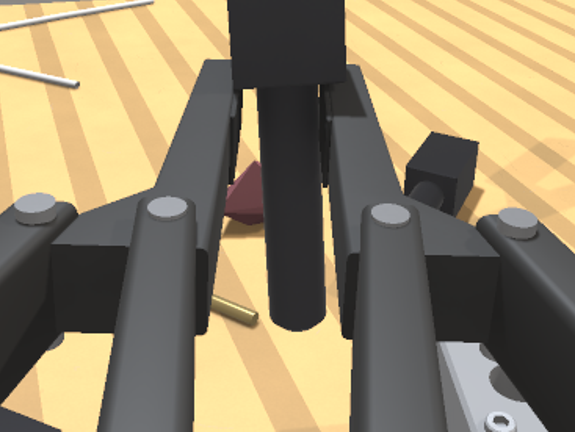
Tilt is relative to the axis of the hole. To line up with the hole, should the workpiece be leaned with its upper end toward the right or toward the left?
Its upper end should be leaned toward the right.
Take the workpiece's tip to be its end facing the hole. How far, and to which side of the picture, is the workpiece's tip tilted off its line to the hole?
5° to the right
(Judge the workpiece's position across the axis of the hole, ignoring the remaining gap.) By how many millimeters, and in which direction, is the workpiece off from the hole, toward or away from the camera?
12 mm toward the camera
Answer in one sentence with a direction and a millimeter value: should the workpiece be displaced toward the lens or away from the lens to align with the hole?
It should be displaced 12 mm away from the lens.
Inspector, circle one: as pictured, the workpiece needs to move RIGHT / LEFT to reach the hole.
Right
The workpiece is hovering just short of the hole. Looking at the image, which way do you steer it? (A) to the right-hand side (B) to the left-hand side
A
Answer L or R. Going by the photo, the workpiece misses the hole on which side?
L
